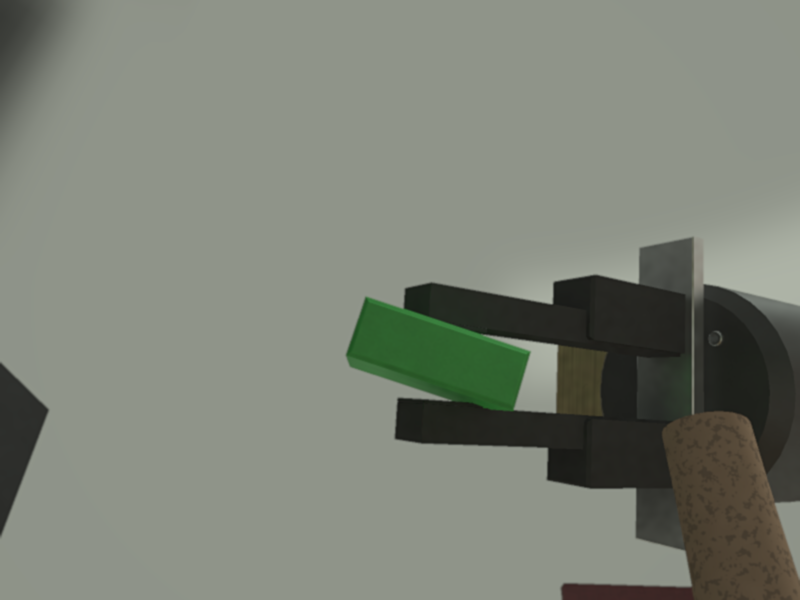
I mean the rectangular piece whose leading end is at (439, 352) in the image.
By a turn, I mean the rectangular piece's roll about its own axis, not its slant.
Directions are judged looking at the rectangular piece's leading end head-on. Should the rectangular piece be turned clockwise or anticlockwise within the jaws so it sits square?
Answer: anticlockwise
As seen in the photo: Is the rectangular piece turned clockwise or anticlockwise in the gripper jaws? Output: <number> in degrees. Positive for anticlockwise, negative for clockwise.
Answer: -14
